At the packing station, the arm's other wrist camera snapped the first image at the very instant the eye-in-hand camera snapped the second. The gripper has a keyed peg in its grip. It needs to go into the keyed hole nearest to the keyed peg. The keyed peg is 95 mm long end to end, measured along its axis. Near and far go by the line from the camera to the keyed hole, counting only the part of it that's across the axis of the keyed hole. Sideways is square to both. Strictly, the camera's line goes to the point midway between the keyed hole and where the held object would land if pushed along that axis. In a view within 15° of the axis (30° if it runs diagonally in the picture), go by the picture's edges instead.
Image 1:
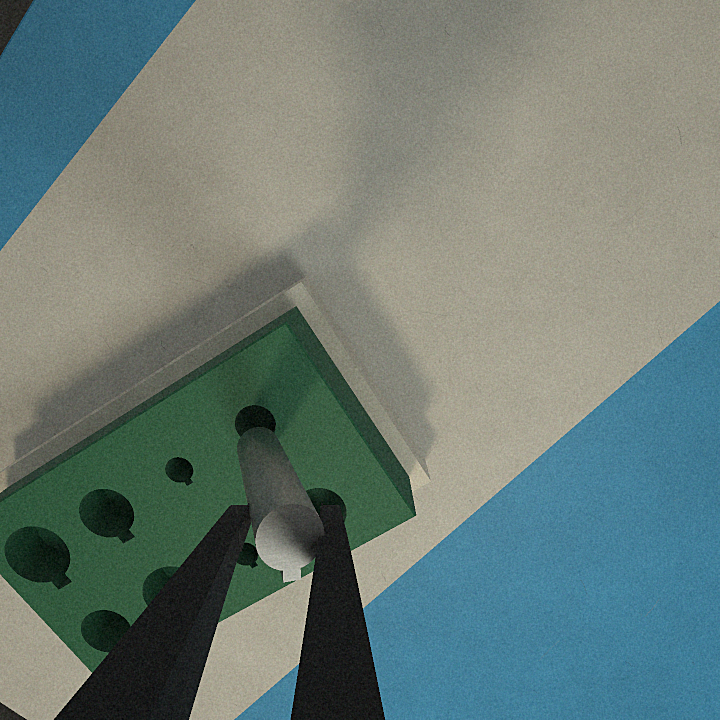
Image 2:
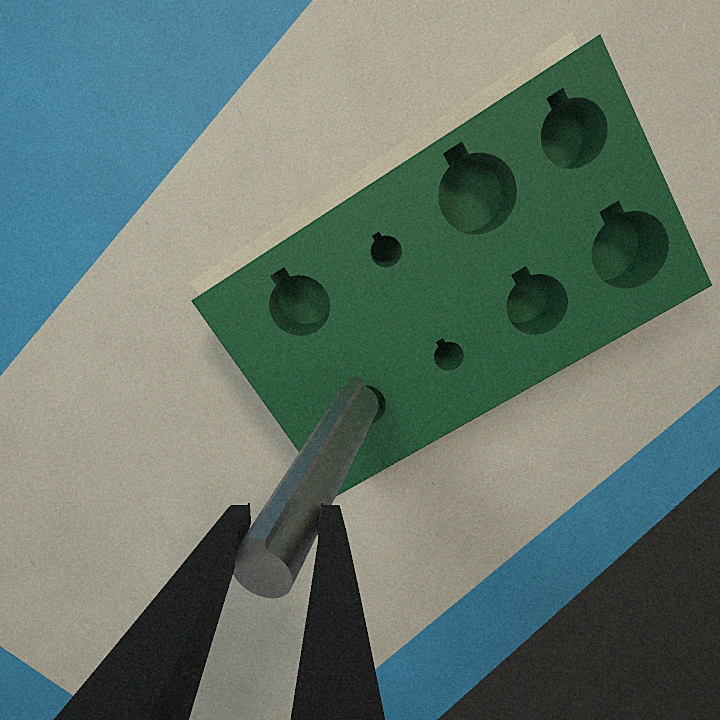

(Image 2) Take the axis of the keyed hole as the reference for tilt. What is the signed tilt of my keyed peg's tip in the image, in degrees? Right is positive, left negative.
16°

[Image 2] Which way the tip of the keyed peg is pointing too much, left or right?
It points too much to the right.

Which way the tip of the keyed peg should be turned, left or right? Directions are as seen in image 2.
It should be turned to the left.

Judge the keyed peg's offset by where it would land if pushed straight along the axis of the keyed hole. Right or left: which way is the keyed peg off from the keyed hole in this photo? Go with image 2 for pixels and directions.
It's off to the left.

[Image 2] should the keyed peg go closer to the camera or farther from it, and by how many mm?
farther from the camera, 6 mm

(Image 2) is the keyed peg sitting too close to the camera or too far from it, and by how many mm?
too close to the camera, 6 mm

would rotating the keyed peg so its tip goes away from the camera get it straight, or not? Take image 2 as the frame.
yes

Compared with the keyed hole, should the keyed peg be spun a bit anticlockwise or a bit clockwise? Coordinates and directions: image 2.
anticlockwise

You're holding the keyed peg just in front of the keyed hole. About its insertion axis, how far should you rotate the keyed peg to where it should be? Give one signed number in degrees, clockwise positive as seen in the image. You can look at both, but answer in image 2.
-32°
